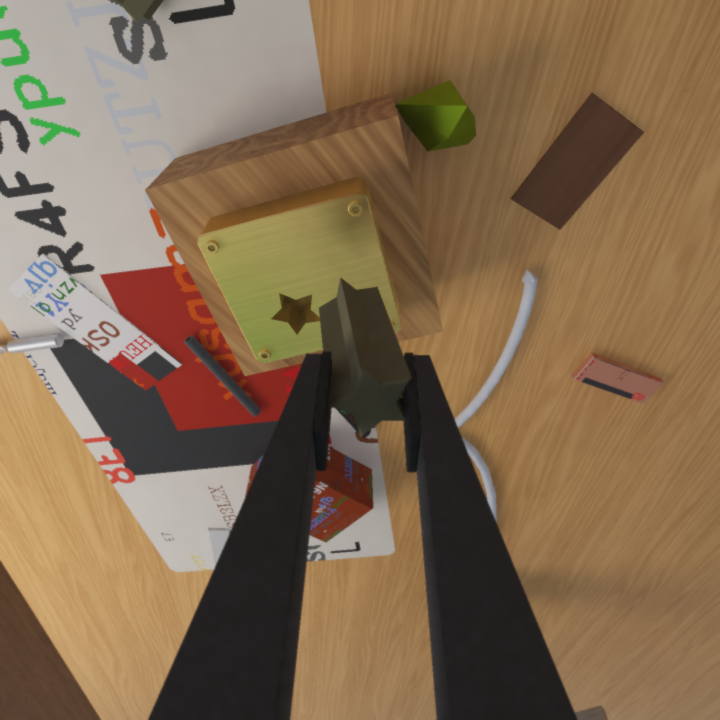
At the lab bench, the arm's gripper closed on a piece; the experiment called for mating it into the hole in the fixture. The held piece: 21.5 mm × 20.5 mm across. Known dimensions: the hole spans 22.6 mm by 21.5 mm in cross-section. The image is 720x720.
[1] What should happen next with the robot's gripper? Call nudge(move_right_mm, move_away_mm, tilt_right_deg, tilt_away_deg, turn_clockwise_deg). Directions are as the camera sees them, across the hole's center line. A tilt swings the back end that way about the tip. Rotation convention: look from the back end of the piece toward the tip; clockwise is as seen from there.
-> nudge(-20.7, 27.3, -5, 8, -15)
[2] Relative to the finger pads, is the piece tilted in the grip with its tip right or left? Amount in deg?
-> Left, 7.5 degrees
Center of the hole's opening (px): (296, 312)
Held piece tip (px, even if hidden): (351, 304)
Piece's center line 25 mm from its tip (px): (359, 338)
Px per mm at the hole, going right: 2.3
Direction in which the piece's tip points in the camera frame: [-0.11, -0.49, 0.86]
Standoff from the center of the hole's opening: 33 mm
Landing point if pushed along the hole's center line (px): (351, 261)
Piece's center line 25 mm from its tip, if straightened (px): (350, 347)
